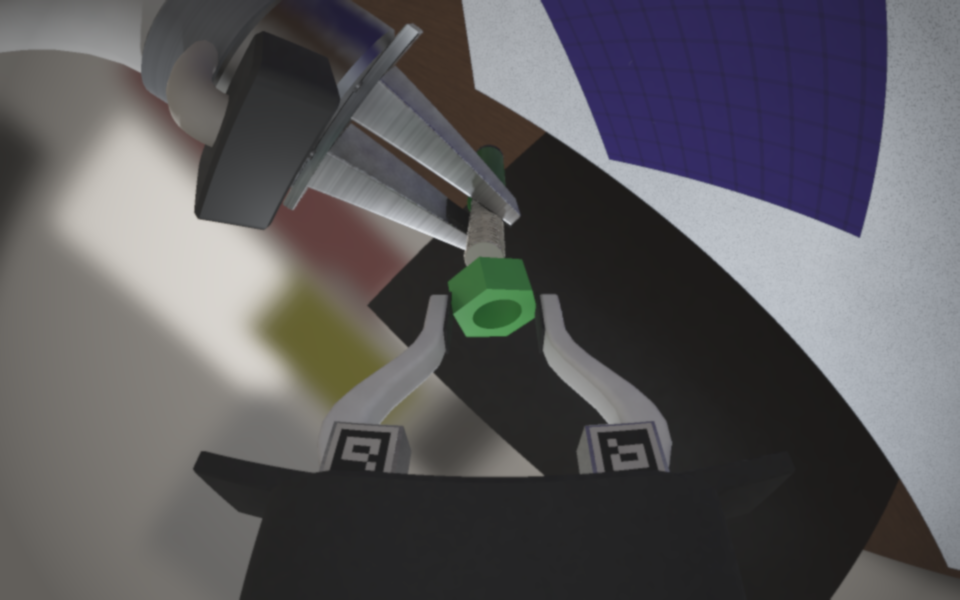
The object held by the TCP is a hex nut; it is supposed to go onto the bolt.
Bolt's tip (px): (484,259)
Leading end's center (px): (489,282)
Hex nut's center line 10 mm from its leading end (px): (495,306)
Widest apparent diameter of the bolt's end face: 38 px
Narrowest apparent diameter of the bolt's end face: 32 px
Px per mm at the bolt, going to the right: 2.6
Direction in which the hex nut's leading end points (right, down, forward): [-0.18, -0.79, 0.59]
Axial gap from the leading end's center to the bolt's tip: 17.2 mm
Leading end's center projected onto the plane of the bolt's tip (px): (490,257)
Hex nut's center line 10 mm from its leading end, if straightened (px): (489,300)
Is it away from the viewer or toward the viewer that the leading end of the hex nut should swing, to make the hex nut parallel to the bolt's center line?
Away
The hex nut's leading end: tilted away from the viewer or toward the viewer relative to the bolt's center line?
Toward
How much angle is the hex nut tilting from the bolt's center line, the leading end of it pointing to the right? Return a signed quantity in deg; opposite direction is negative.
-12
